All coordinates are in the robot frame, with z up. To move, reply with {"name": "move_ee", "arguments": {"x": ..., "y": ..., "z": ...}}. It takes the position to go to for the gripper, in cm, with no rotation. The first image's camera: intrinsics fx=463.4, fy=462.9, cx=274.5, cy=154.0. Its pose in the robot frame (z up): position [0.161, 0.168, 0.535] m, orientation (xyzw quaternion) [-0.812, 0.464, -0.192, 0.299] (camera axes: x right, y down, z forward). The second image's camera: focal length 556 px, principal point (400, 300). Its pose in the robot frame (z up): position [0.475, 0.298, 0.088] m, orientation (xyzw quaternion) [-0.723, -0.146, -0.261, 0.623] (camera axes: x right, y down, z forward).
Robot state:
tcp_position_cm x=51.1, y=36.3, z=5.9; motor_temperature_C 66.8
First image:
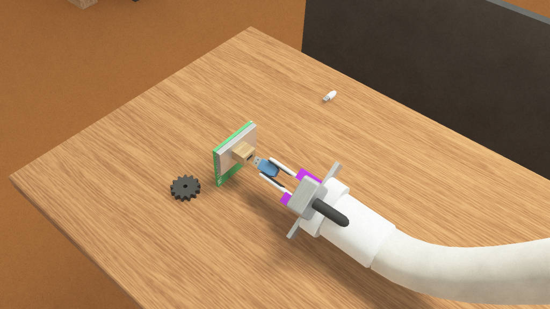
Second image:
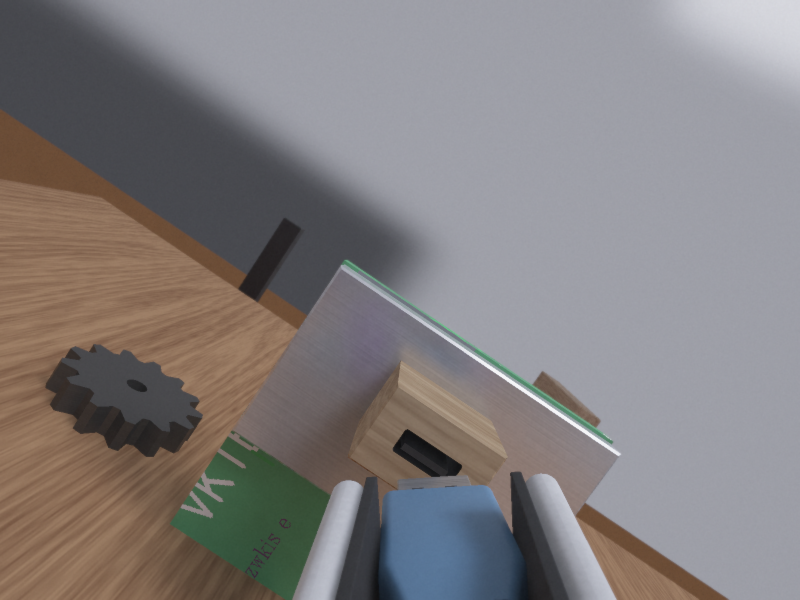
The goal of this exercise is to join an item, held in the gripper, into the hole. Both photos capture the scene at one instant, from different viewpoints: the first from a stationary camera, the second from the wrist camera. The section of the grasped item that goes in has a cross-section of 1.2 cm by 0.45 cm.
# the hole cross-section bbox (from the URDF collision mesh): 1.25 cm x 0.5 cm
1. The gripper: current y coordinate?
36.3 cm
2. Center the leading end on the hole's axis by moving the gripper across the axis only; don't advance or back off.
{"name": "move_ee", "arguments": {"x": 50.9, "y": 36.3, "z": 6.1}}
